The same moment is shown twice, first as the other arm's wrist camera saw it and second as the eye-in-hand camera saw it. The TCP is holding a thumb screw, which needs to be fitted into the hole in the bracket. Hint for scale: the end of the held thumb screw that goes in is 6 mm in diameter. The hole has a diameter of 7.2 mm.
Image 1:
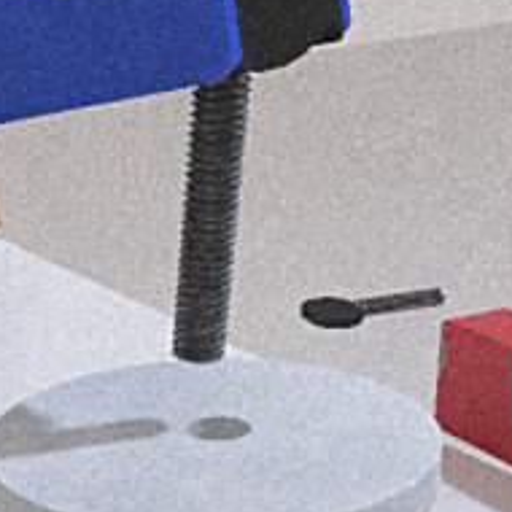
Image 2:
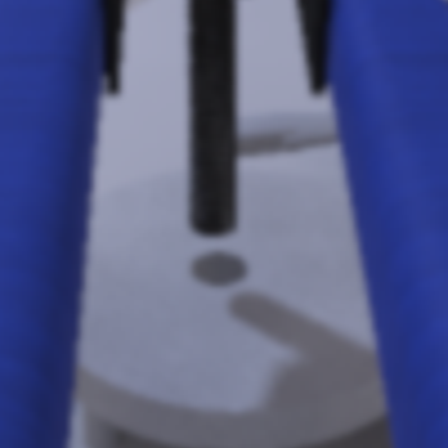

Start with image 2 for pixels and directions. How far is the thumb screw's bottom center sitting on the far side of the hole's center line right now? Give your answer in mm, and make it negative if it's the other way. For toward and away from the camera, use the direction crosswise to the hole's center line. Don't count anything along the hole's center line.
-3.0

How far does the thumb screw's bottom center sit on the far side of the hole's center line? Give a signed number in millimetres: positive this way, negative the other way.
-3.0

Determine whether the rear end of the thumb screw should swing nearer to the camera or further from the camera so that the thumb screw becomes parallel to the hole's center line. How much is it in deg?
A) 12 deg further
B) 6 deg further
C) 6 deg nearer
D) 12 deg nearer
C

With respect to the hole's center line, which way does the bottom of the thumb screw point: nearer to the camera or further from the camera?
Nearer
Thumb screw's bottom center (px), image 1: [197, 355]
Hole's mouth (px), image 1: [218, 428]
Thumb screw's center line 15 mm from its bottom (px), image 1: [209, 218]
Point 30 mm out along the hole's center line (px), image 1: [217, 148]
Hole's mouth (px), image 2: [219, 268]
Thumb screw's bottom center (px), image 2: [213, 227]
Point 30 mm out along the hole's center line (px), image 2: [220, 44]
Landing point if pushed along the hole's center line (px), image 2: [212, 283]
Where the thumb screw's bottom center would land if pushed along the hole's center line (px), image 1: [198, 421]
